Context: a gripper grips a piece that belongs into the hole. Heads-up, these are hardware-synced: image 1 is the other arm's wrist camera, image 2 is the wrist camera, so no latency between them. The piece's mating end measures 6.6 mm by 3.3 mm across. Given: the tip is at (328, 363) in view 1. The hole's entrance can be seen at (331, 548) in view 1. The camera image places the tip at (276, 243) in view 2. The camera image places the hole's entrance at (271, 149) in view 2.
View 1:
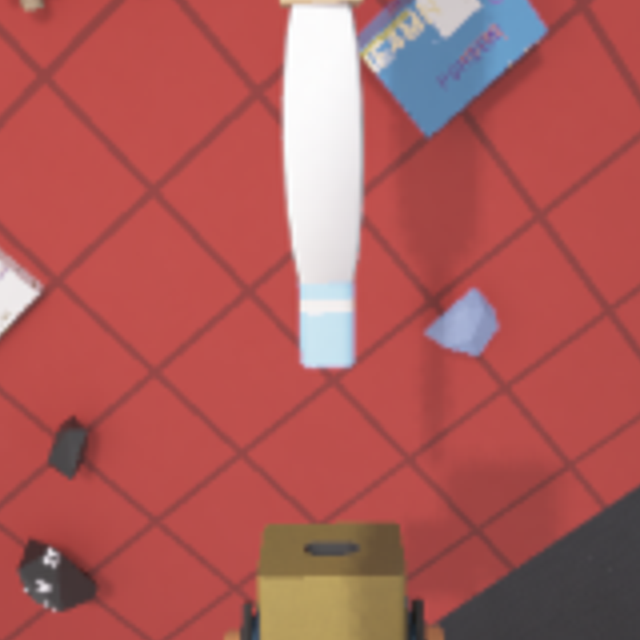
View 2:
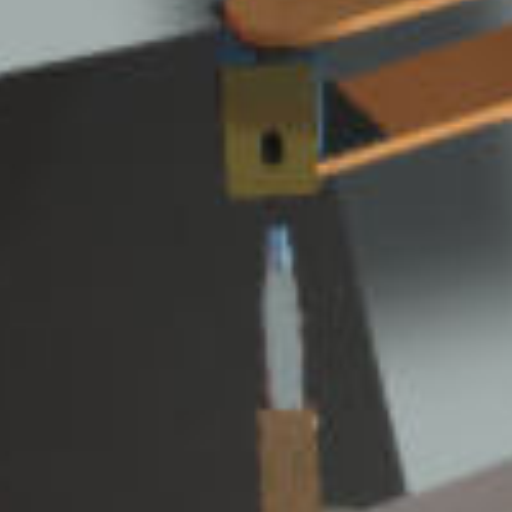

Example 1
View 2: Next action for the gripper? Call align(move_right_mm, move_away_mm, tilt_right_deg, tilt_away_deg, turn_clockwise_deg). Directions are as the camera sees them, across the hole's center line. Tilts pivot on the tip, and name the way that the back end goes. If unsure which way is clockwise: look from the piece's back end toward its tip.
align(0.0, 0.0, 0, 0, 0)
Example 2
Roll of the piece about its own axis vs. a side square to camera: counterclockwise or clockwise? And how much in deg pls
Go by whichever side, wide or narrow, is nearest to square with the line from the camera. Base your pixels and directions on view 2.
Unclear from this view: probably between 16 degrees clockwise and 21 degrees counterclockwise. I'd look again from closer, or from another side.
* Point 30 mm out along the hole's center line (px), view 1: (327, 328)
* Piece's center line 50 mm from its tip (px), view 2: (290, 488)
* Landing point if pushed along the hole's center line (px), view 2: (271, 149)
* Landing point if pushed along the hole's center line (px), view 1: (331, 548)
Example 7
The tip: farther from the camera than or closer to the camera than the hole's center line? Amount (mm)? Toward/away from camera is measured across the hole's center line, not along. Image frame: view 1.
0.0 mm
